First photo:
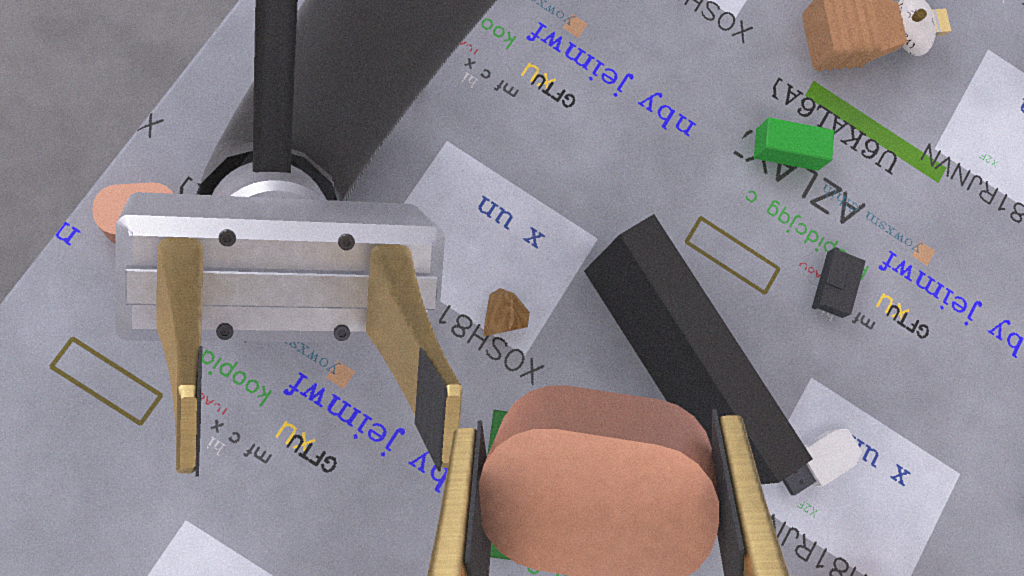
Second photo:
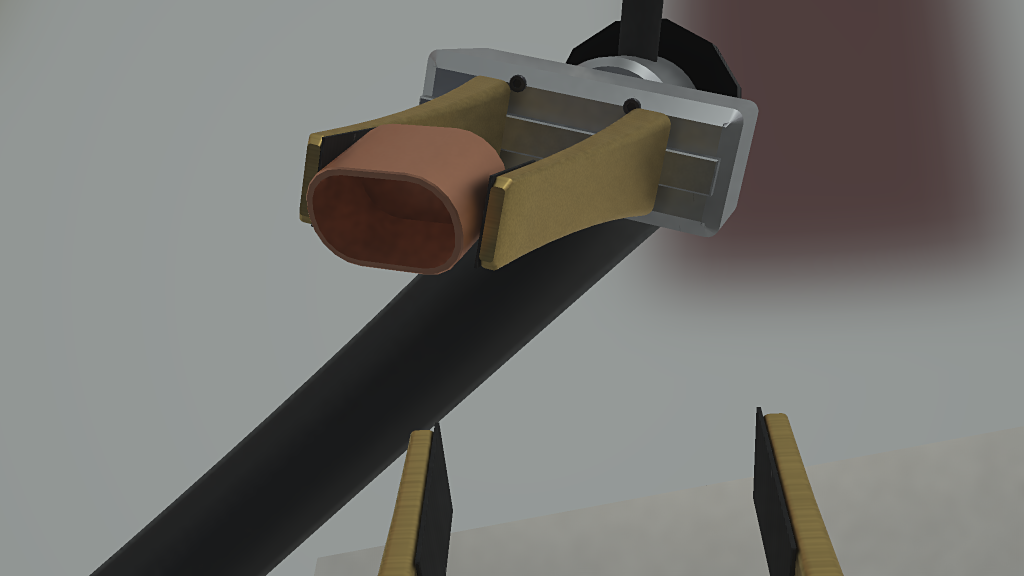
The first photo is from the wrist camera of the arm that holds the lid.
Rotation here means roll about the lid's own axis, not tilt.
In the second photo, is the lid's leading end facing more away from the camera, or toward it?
Toward

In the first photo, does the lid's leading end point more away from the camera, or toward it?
Away

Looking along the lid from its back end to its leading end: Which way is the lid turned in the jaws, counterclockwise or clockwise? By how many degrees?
11° clockwise
